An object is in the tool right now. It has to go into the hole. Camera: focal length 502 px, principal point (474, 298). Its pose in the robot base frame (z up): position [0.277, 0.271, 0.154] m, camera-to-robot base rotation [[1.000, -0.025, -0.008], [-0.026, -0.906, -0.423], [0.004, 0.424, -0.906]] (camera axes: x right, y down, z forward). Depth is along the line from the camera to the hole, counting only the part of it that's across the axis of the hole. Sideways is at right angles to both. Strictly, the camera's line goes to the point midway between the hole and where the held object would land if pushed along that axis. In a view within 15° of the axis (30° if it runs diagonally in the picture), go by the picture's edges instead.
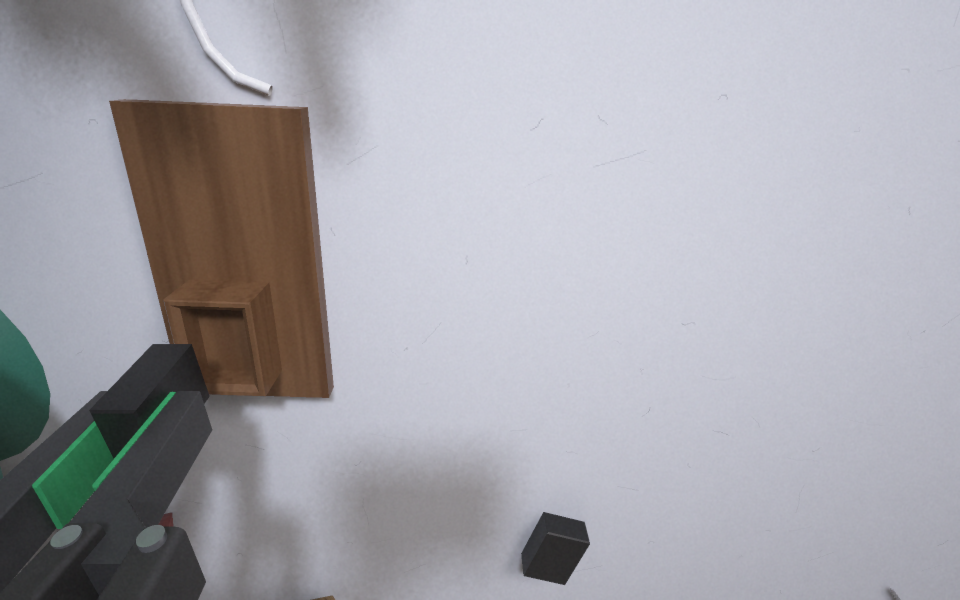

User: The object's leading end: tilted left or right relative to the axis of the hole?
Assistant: left
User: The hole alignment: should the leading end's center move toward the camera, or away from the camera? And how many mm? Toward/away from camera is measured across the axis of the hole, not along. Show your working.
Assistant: Leading end at (183, 369), hole at (216, 350)
Gap along the axis ≈ 8.0 mm
Pushed straight in, it lands at (196, 355)
Its miss has a component of 15.1 px away from the camera
Scale that way ≈ 2.7 px/mm
Offset = 15.1 / 2.7 = 5.6 mm
Final answer: 5.6 mm toward
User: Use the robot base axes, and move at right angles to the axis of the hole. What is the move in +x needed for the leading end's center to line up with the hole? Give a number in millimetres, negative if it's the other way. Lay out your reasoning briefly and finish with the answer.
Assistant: Move right ≈ 3.3 mm, along [0.68, -0.73, 0.00]
Move away from the camera ≈ -5.6 mm, along [-0.73, -0.68, 0.00]
x: 3.3 × 0.68 + -5.6 × -0.73 = 6.3 mm
Final answer: 6.3
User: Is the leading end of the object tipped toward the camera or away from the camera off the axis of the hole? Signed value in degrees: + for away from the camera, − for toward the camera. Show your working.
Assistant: Leading end at (183, 369)
20 mm back along its center line: (143, 418)
If it were straight, that would be at (141, 413)
The difference has a component of 3.8 px away from the camera
At about 3.02 px/mm, that's 3.8 / 3.02 = 1.3 mm
Its back end leans asin(1.3 / 20) = 4° that way, so its leading end points toward the camera
Final answer: -4
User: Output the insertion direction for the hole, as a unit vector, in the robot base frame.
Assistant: [0.00, 0.00, -1.00]
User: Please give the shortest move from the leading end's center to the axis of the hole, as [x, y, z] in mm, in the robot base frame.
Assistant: [6.3, 1.4, 0.0]
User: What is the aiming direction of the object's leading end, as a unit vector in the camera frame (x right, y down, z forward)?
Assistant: [0.00, -0.50, 0.87]
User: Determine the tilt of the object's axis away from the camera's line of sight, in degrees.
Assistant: 47
